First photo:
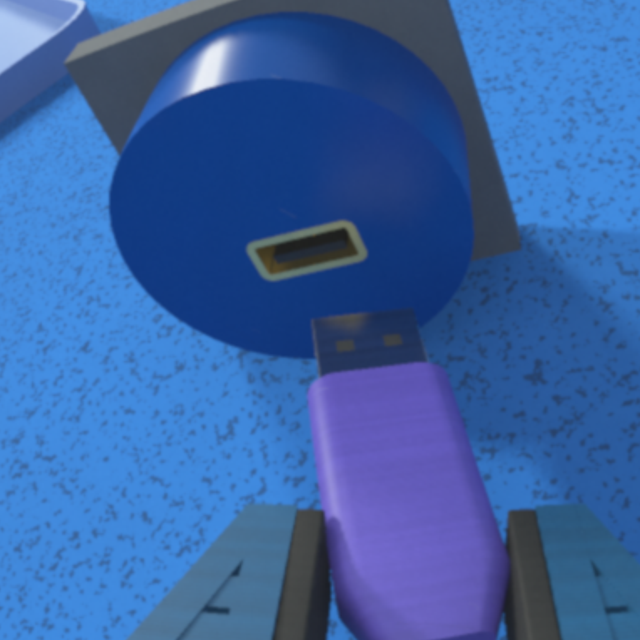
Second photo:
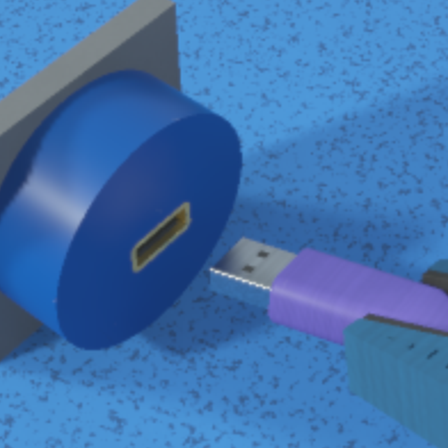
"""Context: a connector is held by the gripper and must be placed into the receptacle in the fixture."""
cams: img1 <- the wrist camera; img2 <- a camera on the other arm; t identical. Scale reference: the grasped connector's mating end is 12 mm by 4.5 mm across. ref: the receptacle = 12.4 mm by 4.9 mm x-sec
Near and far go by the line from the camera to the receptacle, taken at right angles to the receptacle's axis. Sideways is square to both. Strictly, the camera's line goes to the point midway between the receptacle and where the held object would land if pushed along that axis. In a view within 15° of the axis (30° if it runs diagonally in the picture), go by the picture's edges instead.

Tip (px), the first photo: (363, 326)
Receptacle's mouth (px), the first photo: (306, 251)
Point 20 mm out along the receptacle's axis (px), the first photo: (287, 379)
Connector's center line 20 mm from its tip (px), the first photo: (390, 451)
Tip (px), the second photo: (225, 263)
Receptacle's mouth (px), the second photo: (161, 236)
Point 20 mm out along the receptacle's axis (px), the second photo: (250, 296)
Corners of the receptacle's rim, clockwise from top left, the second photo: (135, 249), (185, 206), (186, 224), (137, 267)
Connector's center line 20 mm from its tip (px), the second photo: (330, 297)
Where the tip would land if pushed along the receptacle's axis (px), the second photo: (186, 237)
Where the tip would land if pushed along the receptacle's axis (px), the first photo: (366, 272)
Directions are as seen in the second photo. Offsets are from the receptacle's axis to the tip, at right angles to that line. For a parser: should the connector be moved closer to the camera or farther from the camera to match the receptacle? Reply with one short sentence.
It should be moved closer to the camera.
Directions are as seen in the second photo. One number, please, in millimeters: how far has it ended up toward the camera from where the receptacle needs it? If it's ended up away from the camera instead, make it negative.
-7.8 mm
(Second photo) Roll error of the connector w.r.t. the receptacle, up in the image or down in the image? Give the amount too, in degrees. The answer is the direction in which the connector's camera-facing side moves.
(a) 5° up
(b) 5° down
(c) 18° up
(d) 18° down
c
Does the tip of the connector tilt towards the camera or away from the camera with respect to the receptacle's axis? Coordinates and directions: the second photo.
Towards
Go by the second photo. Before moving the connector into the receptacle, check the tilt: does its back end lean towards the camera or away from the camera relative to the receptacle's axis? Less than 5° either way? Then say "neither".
neither
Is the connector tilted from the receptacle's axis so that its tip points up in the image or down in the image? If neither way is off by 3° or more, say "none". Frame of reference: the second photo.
Down
